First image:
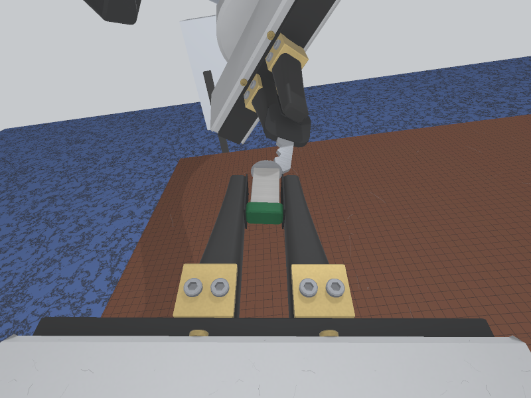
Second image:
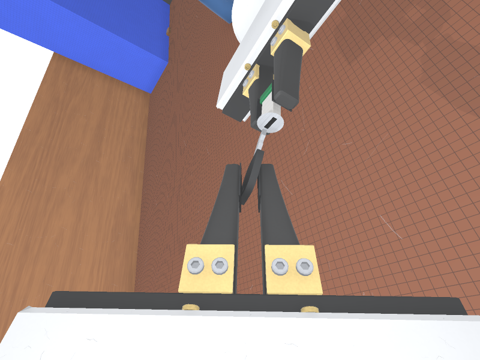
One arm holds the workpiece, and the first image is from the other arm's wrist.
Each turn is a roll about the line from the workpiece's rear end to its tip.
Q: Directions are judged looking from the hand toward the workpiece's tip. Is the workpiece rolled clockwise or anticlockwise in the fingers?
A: clockwise

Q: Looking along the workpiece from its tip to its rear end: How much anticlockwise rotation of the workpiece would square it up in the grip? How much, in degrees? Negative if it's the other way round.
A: -16

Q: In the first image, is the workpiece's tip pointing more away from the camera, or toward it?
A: toward
